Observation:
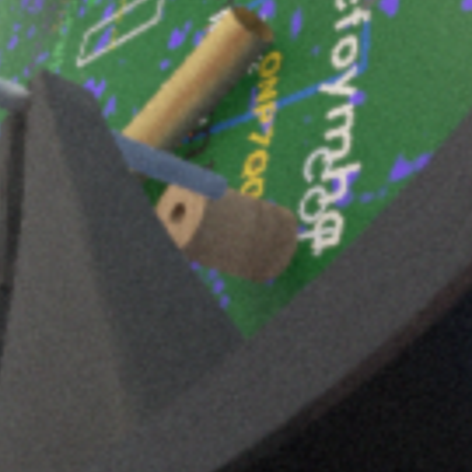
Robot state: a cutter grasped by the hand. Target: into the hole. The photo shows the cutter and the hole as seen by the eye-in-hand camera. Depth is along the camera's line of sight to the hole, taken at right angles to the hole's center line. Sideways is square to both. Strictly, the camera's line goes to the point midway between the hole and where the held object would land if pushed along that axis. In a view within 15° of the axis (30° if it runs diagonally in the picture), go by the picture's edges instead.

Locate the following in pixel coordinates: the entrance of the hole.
(177, 213)

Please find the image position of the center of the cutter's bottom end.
(219, 189)

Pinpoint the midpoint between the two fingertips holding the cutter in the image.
(46, 104)

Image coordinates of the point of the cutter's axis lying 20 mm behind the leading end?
(109, 142)

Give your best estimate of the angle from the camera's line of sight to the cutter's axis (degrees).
51.2

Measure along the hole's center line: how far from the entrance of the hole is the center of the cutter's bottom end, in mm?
1.0 mm

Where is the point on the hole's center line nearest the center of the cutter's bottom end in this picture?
(171, 212)

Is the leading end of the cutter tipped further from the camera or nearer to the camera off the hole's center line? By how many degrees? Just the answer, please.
5.7° further

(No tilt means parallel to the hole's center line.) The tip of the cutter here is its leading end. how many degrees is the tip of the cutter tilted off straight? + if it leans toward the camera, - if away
-5.7°

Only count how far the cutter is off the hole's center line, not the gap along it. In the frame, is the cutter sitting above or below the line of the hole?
Above

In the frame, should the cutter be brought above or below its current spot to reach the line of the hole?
Below

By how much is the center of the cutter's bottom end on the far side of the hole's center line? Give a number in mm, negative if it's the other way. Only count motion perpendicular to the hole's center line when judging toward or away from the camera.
-9.8

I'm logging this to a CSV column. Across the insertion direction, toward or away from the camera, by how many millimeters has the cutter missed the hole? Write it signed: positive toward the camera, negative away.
9.8
